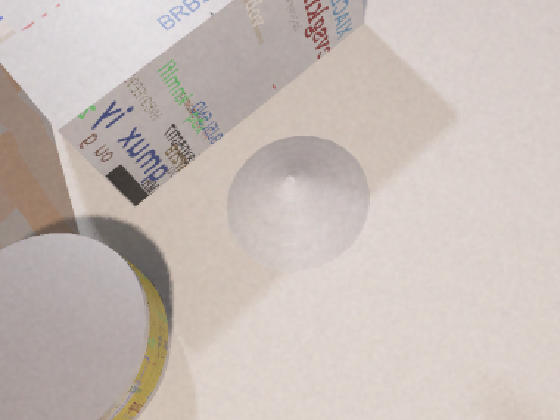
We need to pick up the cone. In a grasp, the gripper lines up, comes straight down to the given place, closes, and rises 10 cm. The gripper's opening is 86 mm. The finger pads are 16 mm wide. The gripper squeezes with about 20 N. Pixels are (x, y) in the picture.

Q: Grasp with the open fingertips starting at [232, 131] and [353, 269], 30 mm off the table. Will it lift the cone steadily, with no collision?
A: No.
